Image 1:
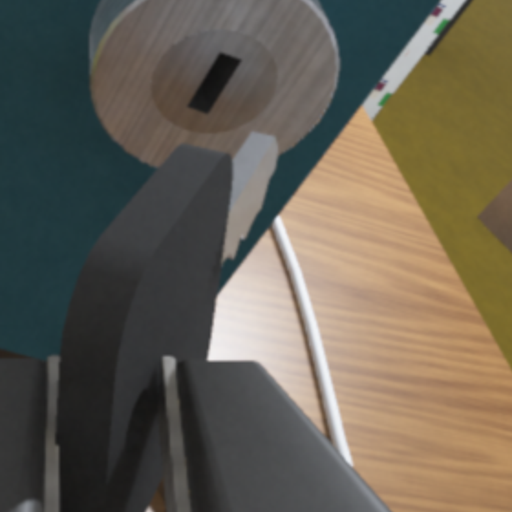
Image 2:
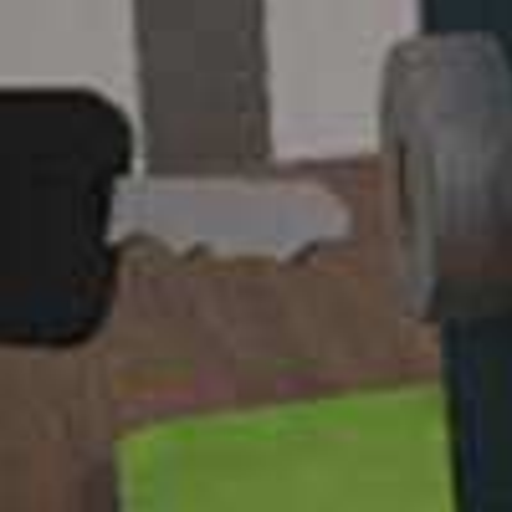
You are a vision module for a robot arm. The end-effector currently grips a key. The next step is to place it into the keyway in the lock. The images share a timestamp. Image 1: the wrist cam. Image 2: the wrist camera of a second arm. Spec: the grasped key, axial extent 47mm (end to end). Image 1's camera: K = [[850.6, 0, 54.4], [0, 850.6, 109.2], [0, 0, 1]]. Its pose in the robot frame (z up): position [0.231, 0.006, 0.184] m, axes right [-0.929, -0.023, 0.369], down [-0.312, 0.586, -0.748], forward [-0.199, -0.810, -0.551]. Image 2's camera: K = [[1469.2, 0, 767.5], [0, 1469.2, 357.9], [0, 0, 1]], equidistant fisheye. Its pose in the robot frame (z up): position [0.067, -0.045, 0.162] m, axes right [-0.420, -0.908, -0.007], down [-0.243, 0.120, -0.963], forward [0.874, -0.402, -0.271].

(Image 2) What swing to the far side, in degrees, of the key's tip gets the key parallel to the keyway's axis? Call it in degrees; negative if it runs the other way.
27
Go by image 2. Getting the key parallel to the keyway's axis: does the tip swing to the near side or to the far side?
Far side
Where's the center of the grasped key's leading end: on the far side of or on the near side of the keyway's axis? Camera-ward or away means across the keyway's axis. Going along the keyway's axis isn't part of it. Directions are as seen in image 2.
Near side
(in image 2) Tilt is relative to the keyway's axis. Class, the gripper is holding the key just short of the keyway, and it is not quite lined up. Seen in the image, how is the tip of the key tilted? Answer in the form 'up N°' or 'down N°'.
down 7°
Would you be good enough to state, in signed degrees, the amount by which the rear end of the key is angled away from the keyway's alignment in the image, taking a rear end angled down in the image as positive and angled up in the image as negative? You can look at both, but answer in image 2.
-7°
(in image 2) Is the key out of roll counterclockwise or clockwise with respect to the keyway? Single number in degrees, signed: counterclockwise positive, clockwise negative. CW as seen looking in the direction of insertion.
23
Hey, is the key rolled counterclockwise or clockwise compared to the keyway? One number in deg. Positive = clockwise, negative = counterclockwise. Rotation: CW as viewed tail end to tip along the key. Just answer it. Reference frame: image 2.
-23
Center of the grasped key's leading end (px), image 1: [265, 156]
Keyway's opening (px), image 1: [213, 83]
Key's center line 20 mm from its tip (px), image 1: [211, 245]
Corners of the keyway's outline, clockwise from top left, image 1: [219, 51], [242, 59], [208, 114], [186, 106]
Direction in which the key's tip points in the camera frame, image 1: [0.43, -0.33, 0.84]
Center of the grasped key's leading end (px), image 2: [351, 228]
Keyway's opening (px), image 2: [403, 181]
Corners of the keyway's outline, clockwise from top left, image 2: [398, 138], [403, 141], [408, 225], [403, 220]
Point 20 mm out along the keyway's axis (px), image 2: [185, 203]
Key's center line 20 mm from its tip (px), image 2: [145, 220]
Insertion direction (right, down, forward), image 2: [0.91, -0.12, 0.40]
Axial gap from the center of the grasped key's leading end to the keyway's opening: 6.1 mm
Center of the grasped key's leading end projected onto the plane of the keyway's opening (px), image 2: [419, 221]
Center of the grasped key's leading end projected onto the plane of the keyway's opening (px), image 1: [255, 121]
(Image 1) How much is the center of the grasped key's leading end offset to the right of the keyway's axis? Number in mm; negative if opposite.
3.3
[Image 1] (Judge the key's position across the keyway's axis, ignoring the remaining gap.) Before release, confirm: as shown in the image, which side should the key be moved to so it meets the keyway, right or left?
Left
